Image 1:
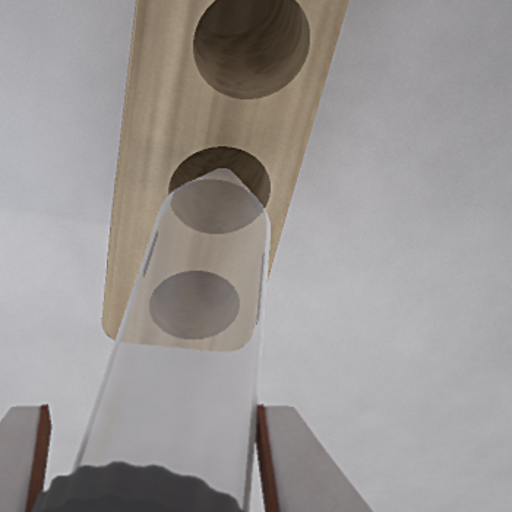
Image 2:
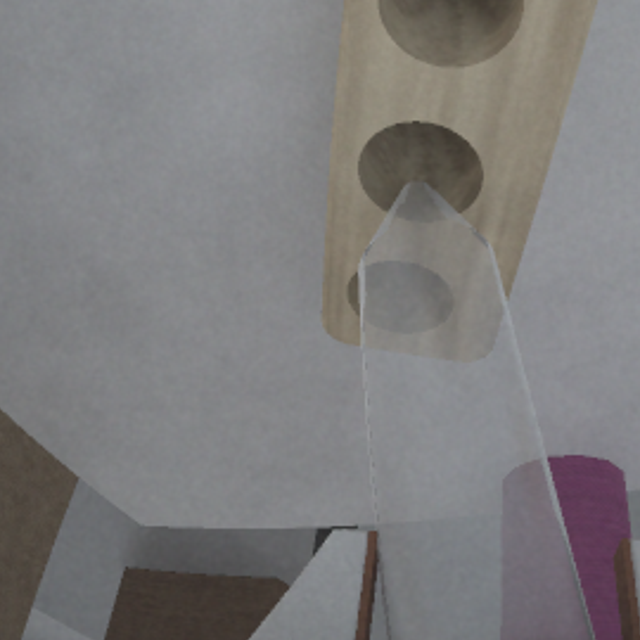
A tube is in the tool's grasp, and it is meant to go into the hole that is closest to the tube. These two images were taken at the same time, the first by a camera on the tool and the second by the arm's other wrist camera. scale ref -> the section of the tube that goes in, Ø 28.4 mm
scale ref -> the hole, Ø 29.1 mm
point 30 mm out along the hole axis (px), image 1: (229, 255)
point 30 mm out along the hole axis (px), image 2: (405, 266)
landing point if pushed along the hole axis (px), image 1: (222, 177)
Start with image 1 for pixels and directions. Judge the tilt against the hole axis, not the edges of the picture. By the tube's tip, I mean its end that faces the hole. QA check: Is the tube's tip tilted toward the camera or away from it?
The tip is tilted 3° away from the camera.
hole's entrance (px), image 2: (420, 174)
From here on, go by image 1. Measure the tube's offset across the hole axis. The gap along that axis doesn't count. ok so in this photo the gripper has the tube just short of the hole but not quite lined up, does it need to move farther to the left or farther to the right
farther to the left
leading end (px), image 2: (416, 192)
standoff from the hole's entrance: 0.8 mm
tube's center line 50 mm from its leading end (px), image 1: (200, 290)
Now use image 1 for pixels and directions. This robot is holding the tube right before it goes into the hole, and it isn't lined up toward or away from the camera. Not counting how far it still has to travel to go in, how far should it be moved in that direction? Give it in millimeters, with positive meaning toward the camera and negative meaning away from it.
-4.5 mm
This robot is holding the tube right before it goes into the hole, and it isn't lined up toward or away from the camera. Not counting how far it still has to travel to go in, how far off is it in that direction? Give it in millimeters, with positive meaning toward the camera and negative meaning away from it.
+4.5 mm
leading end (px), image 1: (223, 179)
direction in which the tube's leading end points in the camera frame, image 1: [0.18, -0.55, 0.82]
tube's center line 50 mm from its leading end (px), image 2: (442, 366)
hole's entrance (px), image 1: (219, 192)
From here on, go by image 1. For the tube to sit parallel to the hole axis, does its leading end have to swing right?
no
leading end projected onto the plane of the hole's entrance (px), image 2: (417, 190)
